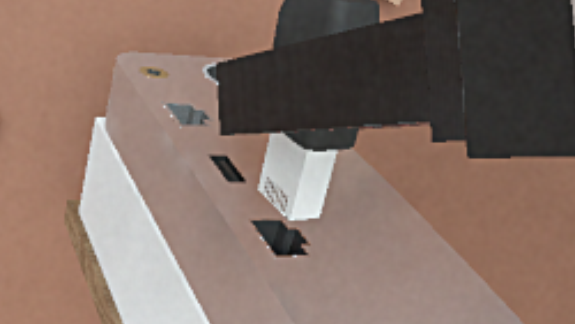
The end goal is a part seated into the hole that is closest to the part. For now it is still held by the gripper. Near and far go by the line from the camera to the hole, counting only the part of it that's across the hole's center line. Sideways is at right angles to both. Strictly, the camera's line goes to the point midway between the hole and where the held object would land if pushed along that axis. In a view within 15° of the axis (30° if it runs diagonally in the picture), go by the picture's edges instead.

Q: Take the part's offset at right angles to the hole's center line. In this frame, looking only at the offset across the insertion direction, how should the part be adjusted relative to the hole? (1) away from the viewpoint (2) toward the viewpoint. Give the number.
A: 1
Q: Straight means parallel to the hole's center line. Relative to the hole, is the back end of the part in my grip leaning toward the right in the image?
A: No
